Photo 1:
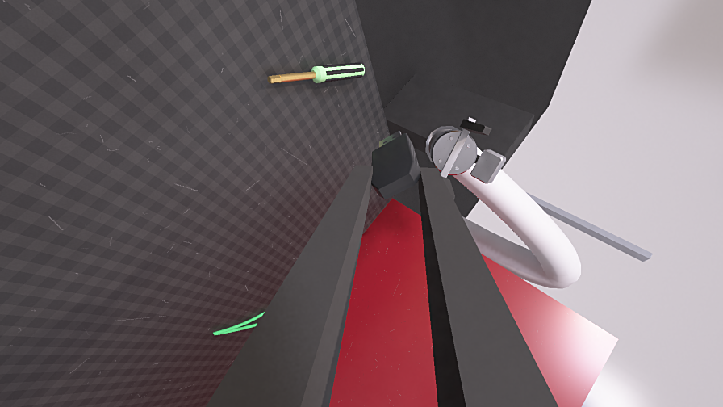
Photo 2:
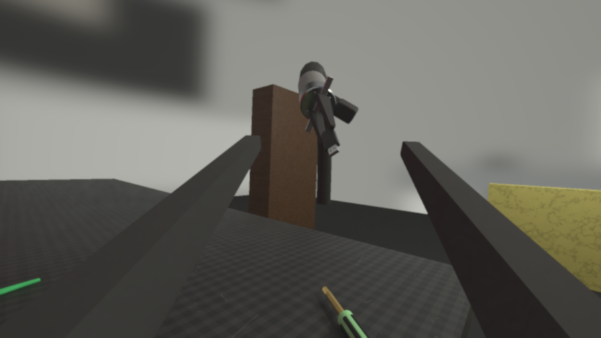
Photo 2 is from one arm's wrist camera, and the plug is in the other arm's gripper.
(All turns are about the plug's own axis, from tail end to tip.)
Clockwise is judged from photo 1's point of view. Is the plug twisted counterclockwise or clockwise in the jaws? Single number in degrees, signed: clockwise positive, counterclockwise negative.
-31

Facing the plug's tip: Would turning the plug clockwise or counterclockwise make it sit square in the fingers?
Counterclockwise

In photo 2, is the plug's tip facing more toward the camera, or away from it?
Toward

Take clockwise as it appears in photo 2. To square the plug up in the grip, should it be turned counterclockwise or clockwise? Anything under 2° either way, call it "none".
Counterclockwise
